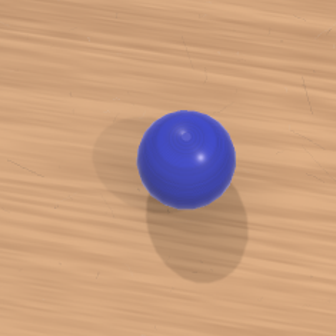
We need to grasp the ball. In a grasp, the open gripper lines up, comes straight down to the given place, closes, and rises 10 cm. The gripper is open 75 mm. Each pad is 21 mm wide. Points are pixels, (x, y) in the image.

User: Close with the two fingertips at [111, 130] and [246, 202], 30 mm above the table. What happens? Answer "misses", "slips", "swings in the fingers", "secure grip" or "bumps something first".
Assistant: secure grip
